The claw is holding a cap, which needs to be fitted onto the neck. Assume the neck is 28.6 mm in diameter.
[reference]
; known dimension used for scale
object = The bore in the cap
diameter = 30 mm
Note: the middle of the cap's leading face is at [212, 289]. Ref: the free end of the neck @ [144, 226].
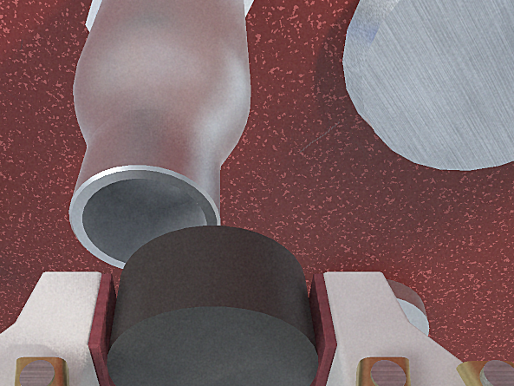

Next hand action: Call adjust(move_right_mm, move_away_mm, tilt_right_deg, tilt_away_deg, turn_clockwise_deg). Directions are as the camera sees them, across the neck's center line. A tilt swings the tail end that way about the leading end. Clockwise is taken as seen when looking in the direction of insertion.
adjust(-13.3, -3.8, 0, 0, 0)

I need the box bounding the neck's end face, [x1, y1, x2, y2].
[72, 169, 217, 272]

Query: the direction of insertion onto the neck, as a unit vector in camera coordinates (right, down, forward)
[0.01, -0.69, 0.73]

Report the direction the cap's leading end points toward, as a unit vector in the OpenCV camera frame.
[0.00, -0.68, 0.73]

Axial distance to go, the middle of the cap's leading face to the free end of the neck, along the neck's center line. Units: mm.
11 mm

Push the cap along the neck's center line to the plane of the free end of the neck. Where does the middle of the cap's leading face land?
[213, 244]

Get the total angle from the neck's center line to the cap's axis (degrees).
1
